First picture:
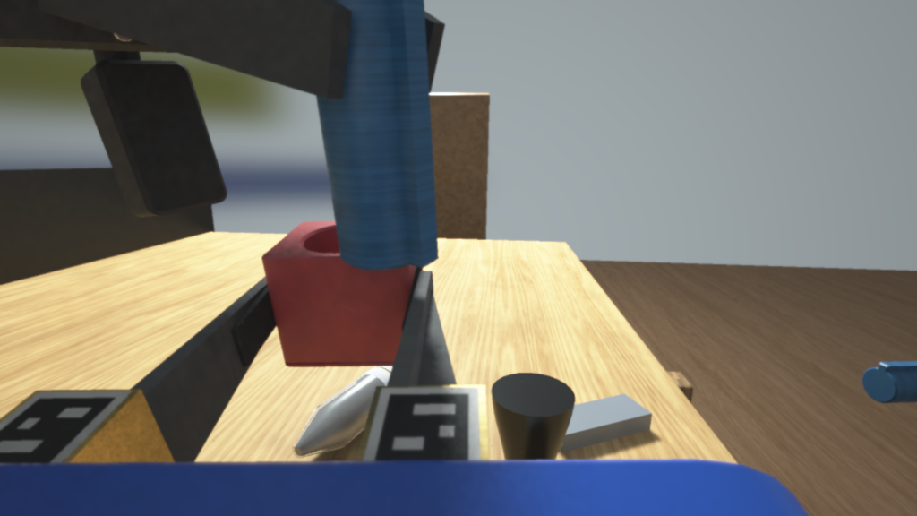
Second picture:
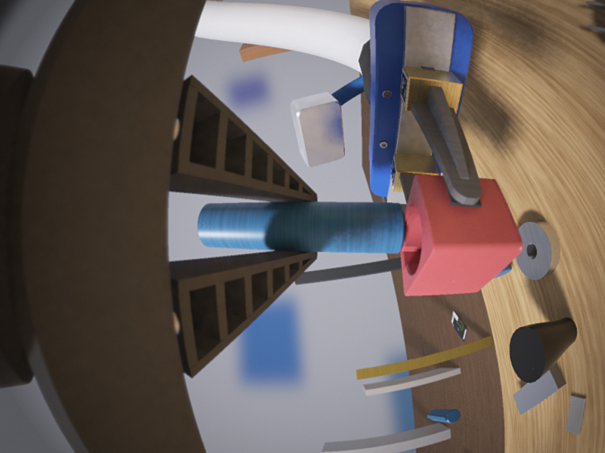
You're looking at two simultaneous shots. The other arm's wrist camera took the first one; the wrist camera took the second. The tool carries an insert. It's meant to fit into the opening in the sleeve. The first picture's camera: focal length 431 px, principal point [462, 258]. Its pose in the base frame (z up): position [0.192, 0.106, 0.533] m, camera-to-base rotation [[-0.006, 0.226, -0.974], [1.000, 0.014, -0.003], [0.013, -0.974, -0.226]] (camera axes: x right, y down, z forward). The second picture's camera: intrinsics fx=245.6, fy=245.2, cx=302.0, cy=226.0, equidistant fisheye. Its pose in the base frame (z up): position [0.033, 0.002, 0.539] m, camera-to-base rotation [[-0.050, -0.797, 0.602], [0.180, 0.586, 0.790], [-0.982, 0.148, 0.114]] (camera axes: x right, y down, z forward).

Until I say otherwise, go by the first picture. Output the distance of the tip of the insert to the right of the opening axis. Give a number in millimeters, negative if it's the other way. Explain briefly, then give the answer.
Tip at [386, 253], opening at [348, 236]
Gap along the axis ≈ 0.2 mm
Pushed straight in, it lands at [386, 254]
Its miss has a component of 35.7 px right
Scale that way ≈ 3.95 px/mm
Offset = 35.7 / 3.95 = 9.0 mm
So: 9.0
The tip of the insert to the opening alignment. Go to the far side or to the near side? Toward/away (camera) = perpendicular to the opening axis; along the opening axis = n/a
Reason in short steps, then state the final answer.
The first picture: tip at [386, 253], opening at [348, 236]
The second picture: tip at [399, 228], opening at [411, 239]
Let g be the gap along the axis, d the offset away from the first picture's camera, and s the offset to the right in the first picture
s ≈ 9.0 mm
In the first picture it looks -5.2 mm out along the axis: 0.95 g + 0.31 d - 0.01 s = -5.2
In the second picture it looks -4.9 mm across the axis (down is positive): 0.68 d + 0.74 s = -4.9
Solving: g = 0.2 mm, d = -17.0 mm
So: Far side
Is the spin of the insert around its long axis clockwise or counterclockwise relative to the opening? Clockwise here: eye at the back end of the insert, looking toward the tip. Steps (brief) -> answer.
Across its tip, its midline runs from [355, 267] to [413, 241]
Matched to the opening, that would run from [378, 270] to [393, 239]
So it's rolled about 35° clockwise
So: Clockwise
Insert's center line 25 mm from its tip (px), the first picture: [375, 148]
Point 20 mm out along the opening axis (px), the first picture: [338, 162]
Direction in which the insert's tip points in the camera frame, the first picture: [0.03, 0.92, 0.39]
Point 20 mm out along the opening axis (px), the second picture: [355, 239]
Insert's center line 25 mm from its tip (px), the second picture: [341, 227]
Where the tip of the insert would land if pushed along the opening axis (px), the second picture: [400, 228]
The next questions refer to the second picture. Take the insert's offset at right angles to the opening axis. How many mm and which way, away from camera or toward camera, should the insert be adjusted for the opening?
18.7 mm toward the camera.
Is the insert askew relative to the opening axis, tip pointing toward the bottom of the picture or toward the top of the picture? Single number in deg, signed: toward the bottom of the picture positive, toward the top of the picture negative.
0
